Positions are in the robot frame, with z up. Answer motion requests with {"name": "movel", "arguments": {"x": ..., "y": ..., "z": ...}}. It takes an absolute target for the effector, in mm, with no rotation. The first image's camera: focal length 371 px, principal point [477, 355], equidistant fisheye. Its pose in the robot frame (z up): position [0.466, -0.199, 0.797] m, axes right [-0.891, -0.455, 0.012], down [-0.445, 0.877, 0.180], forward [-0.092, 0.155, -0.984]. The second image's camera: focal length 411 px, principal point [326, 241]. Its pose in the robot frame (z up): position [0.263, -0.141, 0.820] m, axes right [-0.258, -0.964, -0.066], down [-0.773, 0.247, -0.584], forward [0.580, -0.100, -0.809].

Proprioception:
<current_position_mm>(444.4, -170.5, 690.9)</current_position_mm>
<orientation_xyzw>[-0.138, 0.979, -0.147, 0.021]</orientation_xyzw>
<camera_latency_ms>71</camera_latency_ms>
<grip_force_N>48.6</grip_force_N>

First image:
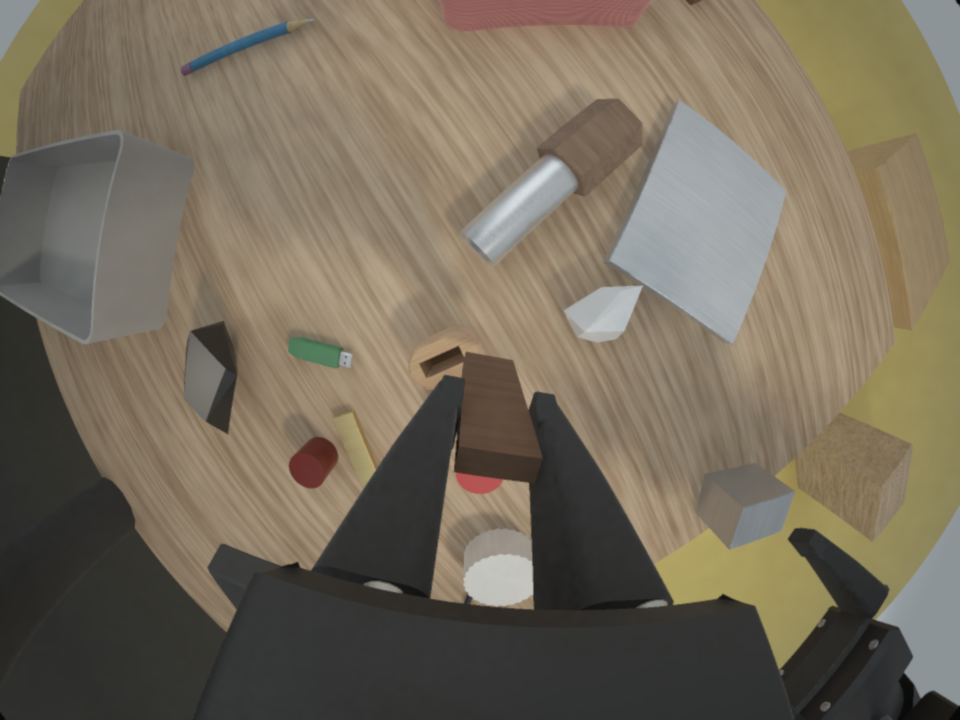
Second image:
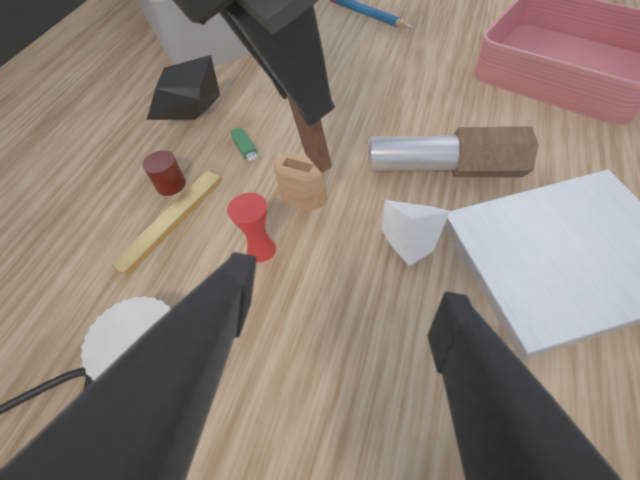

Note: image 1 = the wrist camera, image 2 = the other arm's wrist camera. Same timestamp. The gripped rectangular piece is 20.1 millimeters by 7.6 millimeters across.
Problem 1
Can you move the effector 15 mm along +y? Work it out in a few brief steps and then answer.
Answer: Now at (444.4, -170.5, 690.9)
Move by (0.0, 15.0, 0.0)
x: 444.4 + 0.0 = 444.4
y: -170.5 + 15.0 = -155.5
z: 690.9 + 0.0 = 690.9
Final answer: {"name": "movel", "arguments": {"x": 444.4, "y": -155.5, "z": 690.9}}

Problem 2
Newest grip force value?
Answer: 48.6 N
